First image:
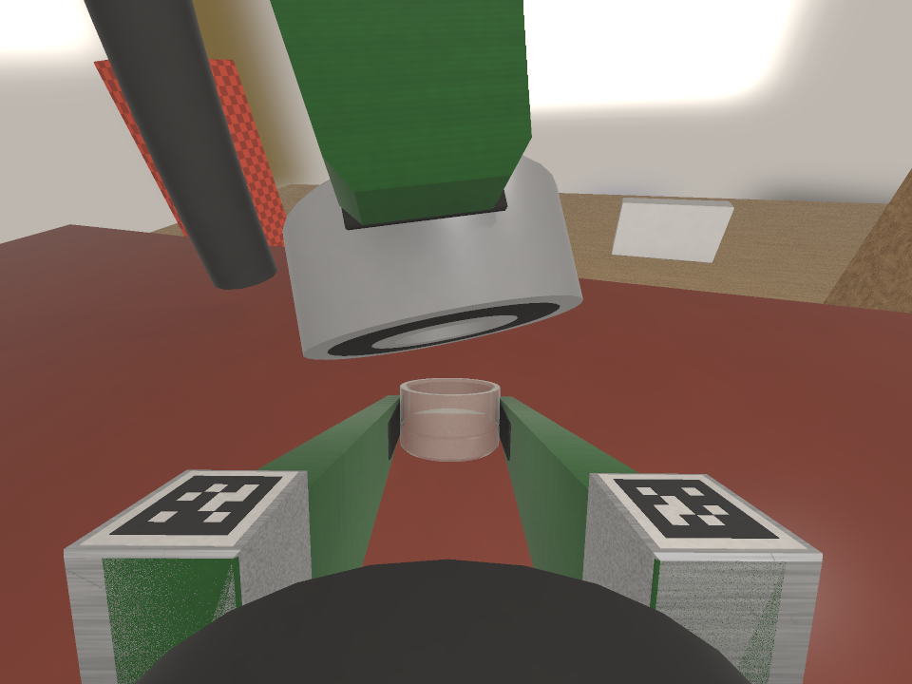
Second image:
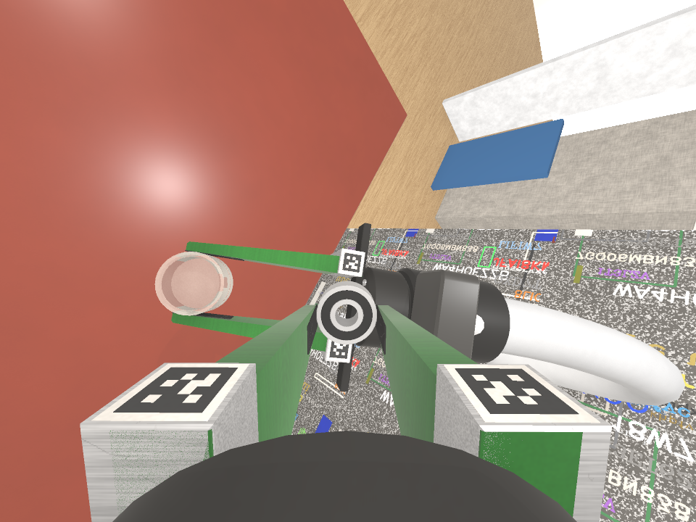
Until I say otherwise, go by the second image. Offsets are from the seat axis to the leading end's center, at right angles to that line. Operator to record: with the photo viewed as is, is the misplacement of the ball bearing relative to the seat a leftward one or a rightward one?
Rightward
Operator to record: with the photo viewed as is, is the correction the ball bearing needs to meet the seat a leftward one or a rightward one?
Leftward
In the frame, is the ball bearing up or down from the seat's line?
It's down from the line in the frame.
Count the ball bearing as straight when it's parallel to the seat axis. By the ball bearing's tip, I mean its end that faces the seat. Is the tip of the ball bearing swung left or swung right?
It's swung right.
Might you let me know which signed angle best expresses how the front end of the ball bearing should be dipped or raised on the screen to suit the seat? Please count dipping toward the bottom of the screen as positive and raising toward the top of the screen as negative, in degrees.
+11°
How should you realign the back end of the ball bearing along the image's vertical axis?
Tilt it up
